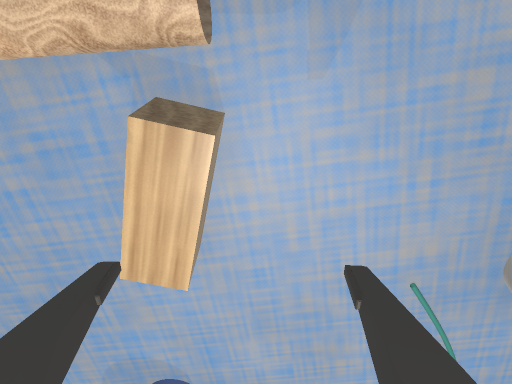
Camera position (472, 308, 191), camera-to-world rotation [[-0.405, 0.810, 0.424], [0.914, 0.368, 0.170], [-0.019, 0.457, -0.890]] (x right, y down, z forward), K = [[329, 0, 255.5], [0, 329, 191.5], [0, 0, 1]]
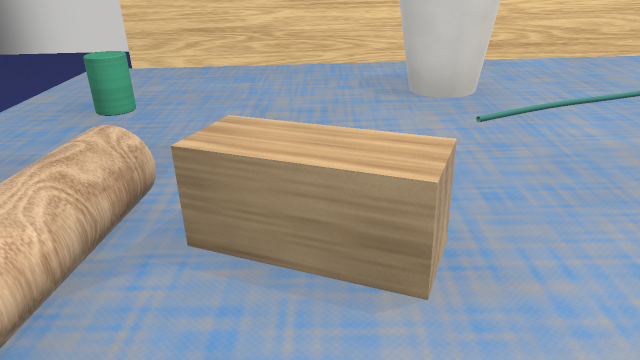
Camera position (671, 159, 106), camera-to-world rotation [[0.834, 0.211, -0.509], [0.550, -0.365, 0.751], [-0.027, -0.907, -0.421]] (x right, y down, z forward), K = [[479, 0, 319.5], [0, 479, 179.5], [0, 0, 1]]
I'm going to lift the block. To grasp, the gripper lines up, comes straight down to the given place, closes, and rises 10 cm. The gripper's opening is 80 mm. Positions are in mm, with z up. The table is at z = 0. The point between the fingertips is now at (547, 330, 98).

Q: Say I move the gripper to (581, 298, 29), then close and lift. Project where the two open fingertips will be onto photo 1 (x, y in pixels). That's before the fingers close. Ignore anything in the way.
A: (100, 210) and (239, 212)

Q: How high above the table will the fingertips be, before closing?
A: 29 mm

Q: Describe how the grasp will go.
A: It's held firmly, and lifts cleanly.

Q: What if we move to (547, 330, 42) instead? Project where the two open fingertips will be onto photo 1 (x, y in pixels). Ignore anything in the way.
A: (163, 193) and (319, 194)

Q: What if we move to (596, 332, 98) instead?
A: (101, 347) and (290, 351)

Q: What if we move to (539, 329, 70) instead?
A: (148, 207) and (336, 209)
